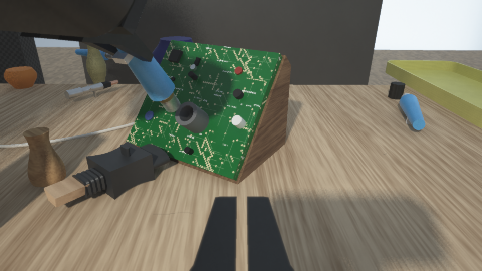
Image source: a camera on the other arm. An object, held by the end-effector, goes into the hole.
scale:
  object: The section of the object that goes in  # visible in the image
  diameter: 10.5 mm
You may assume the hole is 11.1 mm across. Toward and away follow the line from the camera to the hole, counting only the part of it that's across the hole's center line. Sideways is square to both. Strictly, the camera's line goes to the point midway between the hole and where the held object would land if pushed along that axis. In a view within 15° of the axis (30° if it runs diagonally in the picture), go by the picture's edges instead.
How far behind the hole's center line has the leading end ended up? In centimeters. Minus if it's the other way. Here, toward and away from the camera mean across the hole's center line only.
0.5
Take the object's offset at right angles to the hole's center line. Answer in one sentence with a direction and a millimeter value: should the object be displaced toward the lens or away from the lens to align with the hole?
It should be displaced 5 mm toward the lens.
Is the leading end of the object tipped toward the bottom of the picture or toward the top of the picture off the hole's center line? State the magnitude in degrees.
16 deg down
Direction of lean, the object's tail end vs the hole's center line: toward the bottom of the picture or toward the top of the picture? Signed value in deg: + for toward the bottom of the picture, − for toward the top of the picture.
-16
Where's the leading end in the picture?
[173, 106]
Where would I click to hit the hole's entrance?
[186, 113]
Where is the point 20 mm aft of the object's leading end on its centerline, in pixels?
[158, 85]
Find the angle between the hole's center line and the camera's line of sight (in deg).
41
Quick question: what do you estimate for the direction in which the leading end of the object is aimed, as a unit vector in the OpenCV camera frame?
[0.29, 0.57, 0.77]
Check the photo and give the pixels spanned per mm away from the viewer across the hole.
1.1
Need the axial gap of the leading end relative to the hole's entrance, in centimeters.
0.9
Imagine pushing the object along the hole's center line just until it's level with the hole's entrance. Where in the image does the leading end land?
[180, 111]
